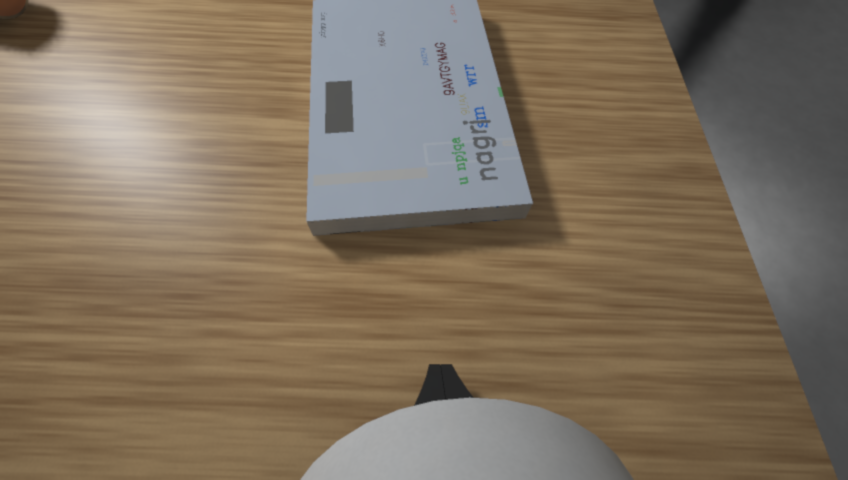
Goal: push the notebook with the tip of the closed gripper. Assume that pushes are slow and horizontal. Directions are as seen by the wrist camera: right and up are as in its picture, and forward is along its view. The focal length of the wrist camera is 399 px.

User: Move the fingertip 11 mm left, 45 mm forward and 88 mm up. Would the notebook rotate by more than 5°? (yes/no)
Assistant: no
